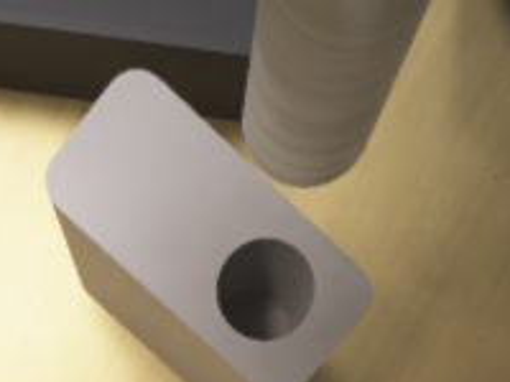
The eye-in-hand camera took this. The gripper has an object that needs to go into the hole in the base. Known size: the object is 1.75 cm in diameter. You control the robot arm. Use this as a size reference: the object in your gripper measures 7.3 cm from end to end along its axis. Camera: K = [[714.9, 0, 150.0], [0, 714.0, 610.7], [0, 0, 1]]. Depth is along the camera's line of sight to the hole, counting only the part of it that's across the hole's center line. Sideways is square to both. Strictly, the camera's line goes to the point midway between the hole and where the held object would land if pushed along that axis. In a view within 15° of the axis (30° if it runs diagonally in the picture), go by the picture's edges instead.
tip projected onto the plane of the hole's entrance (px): (267, 235)
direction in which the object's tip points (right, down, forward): [0.05, -0.08, 1.00]
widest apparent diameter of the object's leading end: 136 px
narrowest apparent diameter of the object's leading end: 128 px
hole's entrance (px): (265, 289)
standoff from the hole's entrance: 39 mm
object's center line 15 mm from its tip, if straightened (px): (332, 48)
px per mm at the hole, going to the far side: 5.5
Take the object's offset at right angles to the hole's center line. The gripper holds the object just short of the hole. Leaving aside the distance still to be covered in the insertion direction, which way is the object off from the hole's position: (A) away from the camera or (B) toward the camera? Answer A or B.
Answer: A
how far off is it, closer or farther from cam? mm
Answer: farther, 9 mm
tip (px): (307, 121)
